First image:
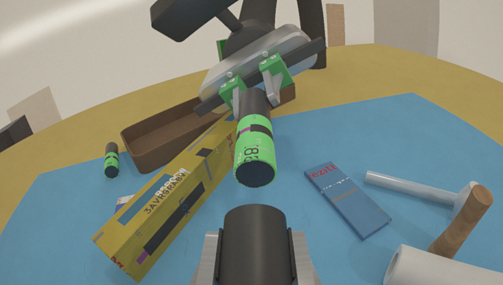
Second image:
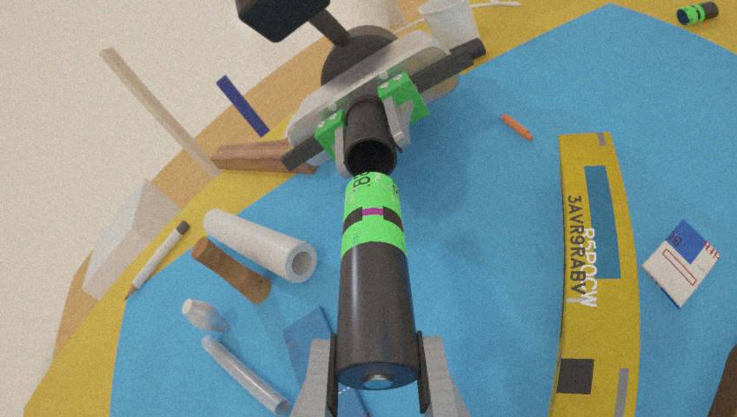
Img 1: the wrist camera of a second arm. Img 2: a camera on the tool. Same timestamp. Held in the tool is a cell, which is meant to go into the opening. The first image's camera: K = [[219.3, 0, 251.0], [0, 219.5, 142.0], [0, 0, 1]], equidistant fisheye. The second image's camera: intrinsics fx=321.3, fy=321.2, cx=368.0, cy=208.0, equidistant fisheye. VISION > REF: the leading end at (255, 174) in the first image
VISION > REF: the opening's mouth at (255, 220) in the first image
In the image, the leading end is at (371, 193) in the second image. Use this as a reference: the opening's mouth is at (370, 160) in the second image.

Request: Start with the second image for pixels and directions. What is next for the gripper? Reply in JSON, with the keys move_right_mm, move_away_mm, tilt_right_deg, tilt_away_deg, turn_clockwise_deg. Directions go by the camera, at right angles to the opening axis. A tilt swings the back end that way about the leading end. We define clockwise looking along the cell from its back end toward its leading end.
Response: {"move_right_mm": 0.0, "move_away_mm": -0.2, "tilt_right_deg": 0, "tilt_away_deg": 0, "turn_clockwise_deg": 0}
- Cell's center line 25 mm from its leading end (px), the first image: (254, 137)
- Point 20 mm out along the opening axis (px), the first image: (254, 178)
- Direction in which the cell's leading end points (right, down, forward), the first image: [0.00, 0.64, -0.77]
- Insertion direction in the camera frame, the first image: [-0.01, 0.63, -0.77]
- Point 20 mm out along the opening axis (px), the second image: (371, 189)
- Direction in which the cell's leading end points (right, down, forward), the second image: [-0.01, -0.63, 0.77]
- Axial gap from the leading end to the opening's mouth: 2.19 cm
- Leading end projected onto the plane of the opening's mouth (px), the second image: (370, 160)
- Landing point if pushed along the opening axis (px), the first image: (255, 220)
